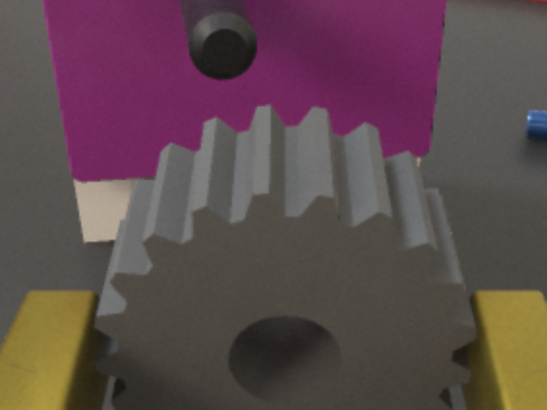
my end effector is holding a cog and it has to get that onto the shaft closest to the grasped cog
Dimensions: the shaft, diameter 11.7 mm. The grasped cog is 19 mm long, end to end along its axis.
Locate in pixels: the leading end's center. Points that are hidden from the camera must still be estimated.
(285, 262)
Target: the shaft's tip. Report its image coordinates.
(224, 51)
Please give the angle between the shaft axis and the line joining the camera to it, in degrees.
22.4°
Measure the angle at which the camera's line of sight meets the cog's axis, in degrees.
33.8°
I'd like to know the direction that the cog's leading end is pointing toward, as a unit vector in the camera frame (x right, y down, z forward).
[0.00, -0.66, 0.75]
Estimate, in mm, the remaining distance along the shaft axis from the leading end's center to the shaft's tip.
58.0 mm
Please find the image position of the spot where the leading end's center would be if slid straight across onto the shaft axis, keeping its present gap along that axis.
(274, 238)
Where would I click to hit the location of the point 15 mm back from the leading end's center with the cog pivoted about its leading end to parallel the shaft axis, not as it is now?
(305, 337)
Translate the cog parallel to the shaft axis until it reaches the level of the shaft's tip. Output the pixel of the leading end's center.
(233, 72)
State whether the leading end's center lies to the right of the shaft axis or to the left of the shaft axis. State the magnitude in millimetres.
Right, 0.5 mm
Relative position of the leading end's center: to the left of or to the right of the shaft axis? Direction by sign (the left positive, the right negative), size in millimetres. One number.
-0.5
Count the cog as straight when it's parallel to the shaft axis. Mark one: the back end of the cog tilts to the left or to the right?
left
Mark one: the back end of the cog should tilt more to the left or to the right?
right
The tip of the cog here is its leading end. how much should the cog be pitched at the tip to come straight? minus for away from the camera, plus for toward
+2.1°
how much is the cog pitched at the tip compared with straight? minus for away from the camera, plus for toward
-2.1°
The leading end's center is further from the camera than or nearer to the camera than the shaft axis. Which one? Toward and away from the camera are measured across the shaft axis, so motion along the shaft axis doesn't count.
Further
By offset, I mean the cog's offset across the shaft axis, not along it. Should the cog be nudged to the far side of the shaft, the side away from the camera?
No
